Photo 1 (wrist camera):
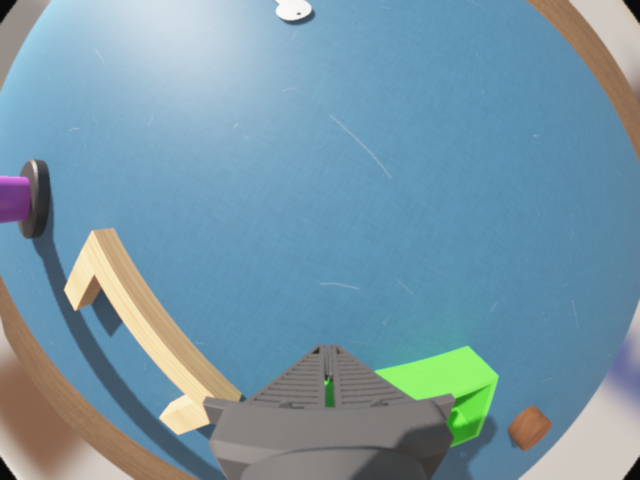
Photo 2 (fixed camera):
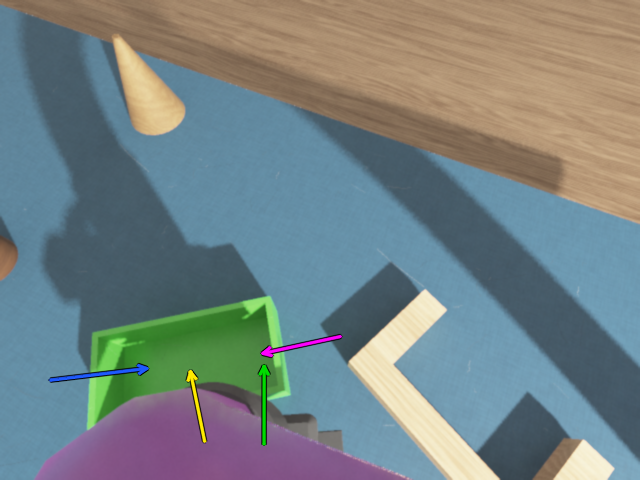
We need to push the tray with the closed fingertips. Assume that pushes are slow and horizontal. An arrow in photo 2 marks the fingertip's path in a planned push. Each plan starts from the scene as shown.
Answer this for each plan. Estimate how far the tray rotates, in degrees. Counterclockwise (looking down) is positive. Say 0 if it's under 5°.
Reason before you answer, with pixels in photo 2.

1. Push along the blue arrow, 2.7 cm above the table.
Center of mass: (196, 365)
Path: (50, 380) to (146, 368)
The line of the push goes through the center of mass.
That leaves almost no lever to turn it.
Answer: 0

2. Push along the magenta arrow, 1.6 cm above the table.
Center of mass: (196, 365)
Path: (340, 336) to (262, 353)
Looking along the push, its line passes 0.1 cm left of the center of mass.
That leaves almost no lever to turn it.
Answer: 0
